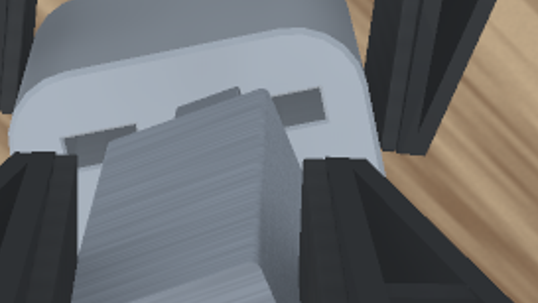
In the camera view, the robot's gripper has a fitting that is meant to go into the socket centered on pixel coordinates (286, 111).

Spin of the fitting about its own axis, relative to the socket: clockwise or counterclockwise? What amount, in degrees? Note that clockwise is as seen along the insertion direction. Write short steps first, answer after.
Across its tip, its midline runs from (181, 118) to (243, 96)
Matched to the socket, that would run from (179, 113) to (245, 101)
So it's rolled about 10° counterclockwise
=> Counterclockwise, 10°
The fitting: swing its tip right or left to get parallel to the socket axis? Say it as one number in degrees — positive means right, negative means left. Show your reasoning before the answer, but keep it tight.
Tip at (212, 107)
30 mm back along its center line: (187, 293)
If it were straight, that would be at (214, 287)
The difference has a component of 26.6 px left
At about 15.89 px/mm, that's 26.6 / 15.89 = 1.7 mm
Its rear end leans asin(1.7 / 30) = 3° that way, so its tip points right
=> -3
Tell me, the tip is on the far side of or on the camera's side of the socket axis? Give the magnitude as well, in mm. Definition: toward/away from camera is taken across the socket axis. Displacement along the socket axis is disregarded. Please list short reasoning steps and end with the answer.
Tip at (212, 107), socket at (286, 111)
Gap along the axis ≈ 3.0 mm
Pushed straight in, it lands at (212, 93)
Its miss has a component of 23.2 px towards the camera
Scale that way ≈ 11.39 px/mm
Offset = 23.2 / 11.39 = 2.0 mm
=> Camera's side, 2.0 mm
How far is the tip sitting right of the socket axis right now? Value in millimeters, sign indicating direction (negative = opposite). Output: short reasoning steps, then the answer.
Tip at (212, 107), socket at (286, 111)
Gap along the axis ≈ 3.0 mm
Pushed straight in, it lands at (212, 93)
Its miss has a component of 73.1 px left
Scale that way ≈ 12.24 px/mm
Offset = 73.1 / 12.24 = 6.0 mm
=> -6.0
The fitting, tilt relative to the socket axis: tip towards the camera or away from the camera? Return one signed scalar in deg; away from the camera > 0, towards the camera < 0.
-1
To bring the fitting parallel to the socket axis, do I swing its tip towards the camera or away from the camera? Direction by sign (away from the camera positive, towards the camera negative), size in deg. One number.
1
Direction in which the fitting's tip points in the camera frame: [0.04, -0.29, 0.96]
